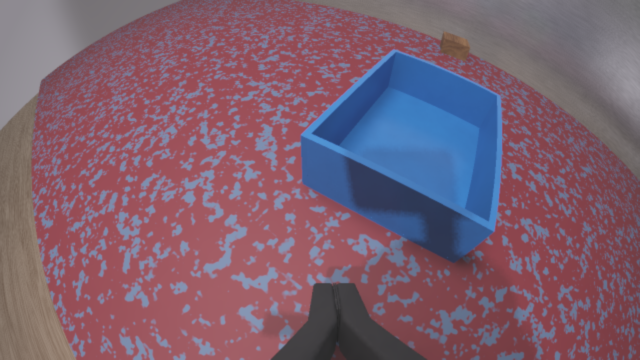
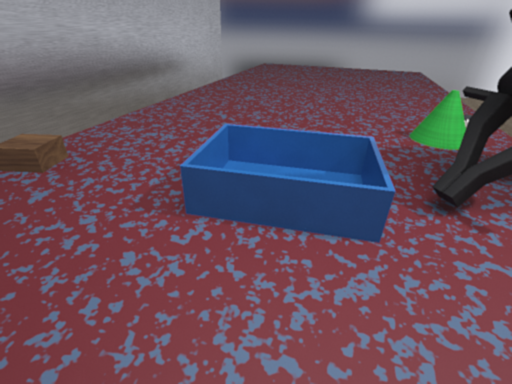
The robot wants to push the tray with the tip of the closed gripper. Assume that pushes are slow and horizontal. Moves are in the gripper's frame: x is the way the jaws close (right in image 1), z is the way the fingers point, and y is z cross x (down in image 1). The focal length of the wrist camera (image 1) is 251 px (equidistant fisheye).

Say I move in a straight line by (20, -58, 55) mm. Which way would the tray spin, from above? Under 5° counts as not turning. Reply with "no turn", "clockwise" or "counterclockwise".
clockwise

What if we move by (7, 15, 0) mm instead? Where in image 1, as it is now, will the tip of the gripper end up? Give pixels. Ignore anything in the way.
(346, 323)
